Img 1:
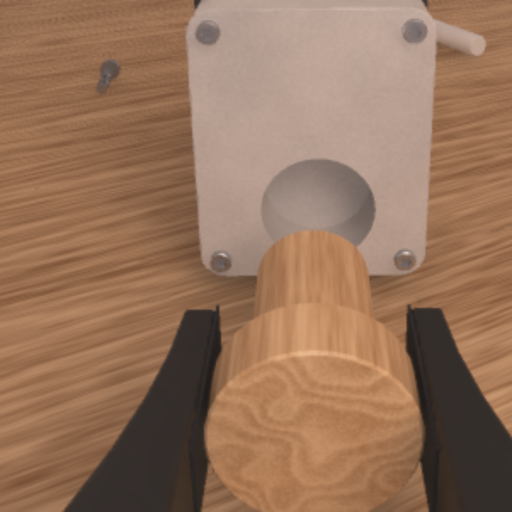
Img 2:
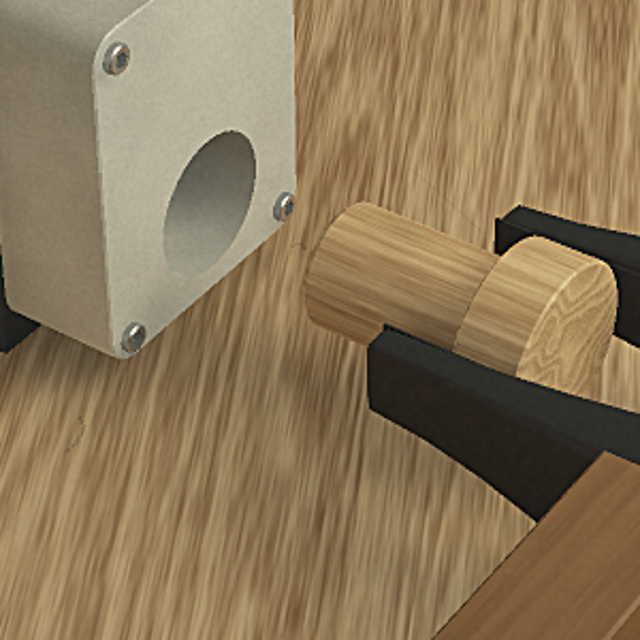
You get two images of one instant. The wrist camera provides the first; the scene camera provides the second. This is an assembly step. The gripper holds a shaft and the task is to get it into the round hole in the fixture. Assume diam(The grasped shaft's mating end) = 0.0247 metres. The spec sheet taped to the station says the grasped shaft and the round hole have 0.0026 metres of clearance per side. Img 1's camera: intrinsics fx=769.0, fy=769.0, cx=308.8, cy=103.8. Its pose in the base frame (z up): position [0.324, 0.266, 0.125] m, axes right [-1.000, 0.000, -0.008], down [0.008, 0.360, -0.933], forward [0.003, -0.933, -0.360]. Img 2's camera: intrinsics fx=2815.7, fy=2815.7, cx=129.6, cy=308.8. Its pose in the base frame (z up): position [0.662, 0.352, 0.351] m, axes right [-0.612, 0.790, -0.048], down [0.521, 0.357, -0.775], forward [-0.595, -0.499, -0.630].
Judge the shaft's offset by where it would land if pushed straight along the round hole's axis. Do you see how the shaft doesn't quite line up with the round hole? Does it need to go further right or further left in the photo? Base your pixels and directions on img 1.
It needs to go further right.
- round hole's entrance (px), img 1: x=318, y=210
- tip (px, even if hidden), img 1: x=312, y=273
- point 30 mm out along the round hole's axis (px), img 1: x=319, y=276
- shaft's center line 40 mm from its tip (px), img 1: x=313, y=401
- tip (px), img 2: x=334, y=261
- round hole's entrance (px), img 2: x=210, y=204
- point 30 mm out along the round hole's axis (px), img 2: x=340, y=259
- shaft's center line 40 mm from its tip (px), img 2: x=520, y=339
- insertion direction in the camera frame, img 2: [-0.79, -0.36, 0.50]
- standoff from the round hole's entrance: 30 mm
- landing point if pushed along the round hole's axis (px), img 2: x=205, y=206
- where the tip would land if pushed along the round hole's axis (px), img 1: x=312, y=209
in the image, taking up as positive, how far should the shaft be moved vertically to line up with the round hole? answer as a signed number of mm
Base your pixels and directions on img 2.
+1 mm
